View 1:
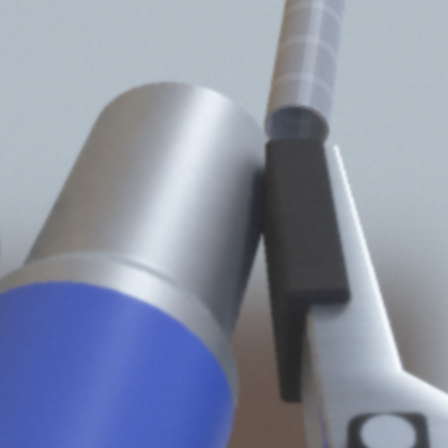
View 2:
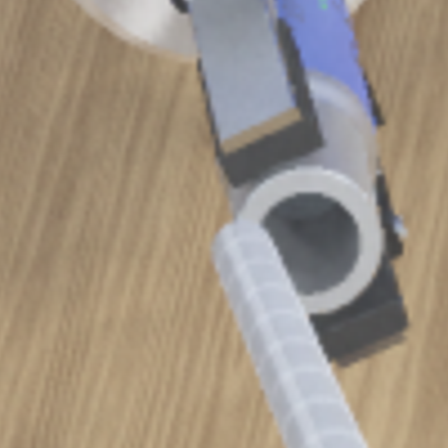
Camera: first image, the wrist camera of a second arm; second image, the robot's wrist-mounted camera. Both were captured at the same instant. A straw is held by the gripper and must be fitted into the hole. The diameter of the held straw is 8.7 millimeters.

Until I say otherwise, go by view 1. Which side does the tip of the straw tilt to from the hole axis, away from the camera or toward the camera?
away
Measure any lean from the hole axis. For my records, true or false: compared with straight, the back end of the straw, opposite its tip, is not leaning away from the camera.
True
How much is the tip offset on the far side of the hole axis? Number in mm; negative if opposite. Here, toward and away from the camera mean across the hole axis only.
4
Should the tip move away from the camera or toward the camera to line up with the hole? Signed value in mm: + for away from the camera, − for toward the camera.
-4
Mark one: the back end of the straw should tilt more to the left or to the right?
right
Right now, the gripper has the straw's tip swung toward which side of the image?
Right
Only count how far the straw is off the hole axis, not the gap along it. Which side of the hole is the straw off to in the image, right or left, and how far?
Right, 12 mm
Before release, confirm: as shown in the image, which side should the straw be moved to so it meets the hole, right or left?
Left
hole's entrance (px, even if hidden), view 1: x=183, y=162
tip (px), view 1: x=296, y=129
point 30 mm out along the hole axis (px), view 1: x=232, y=36
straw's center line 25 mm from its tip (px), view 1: x=313, y=14
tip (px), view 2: x=242, y=250
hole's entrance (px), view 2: x=308, y=244
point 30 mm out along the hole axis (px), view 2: x=319, y=331
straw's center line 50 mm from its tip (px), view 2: x=313, y=418
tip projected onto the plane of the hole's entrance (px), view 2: x=239, y=198
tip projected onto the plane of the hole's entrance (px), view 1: x=271, y=216
